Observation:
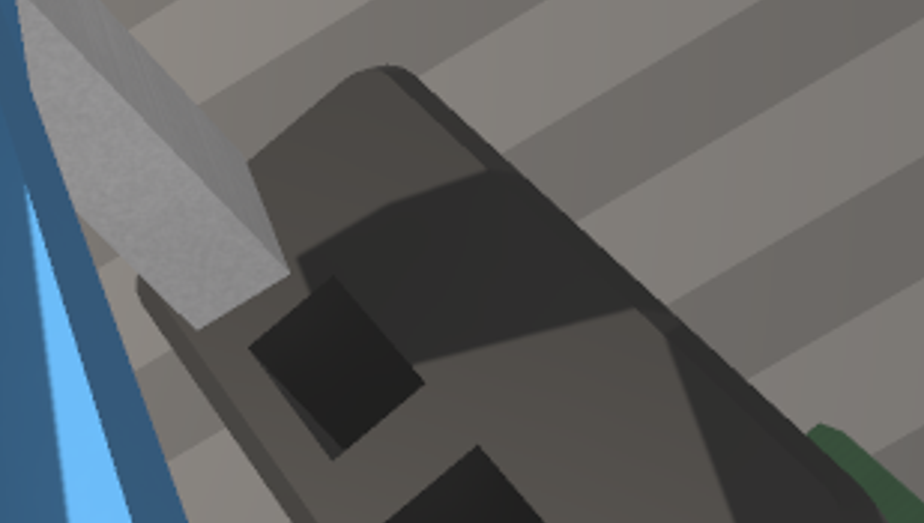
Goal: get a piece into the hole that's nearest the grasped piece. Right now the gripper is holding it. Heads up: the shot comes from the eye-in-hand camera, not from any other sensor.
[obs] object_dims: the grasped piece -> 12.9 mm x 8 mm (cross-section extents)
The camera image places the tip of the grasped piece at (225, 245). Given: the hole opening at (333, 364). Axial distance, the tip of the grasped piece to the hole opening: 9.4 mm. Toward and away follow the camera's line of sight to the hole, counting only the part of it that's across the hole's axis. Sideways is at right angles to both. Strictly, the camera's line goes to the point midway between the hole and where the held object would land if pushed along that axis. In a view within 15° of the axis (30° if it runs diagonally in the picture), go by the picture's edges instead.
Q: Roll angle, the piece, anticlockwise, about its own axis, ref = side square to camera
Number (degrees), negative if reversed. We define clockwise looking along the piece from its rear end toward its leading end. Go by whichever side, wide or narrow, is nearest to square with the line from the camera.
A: -17
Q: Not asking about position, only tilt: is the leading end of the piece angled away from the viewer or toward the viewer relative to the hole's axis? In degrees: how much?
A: 0°
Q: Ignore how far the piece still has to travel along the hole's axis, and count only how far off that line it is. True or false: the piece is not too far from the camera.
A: False
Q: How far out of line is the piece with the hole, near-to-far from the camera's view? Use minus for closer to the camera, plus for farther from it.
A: +7 mm
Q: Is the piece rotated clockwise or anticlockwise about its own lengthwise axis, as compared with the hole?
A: Clockwise
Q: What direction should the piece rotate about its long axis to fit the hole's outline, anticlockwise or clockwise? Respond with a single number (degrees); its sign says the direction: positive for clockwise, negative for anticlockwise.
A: -13
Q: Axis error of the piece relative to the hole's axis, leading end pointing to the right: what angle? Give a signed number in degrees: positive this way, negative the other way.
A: 1
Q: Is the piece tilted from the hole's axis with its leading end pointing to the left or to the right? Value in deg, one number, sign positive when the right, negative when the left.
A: 1
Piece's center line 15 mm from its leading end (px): (112, 128)
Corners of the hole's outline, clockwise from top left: (247, 347), (333, 274), (426, 383), (332, 461)
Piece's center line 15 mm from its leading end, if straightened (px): (116, 125)
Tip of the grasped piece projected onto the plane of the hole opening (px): (289, 315)
